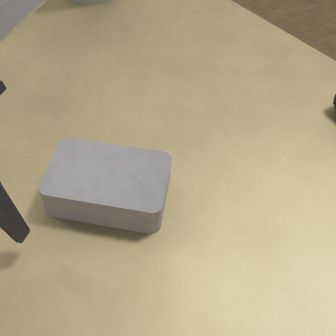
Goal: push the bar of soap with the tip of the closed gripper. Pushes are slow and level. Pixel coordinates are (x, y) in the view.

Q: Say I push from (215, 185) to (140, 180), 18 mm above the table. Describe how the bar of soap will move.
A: It slides along with almost no turn.
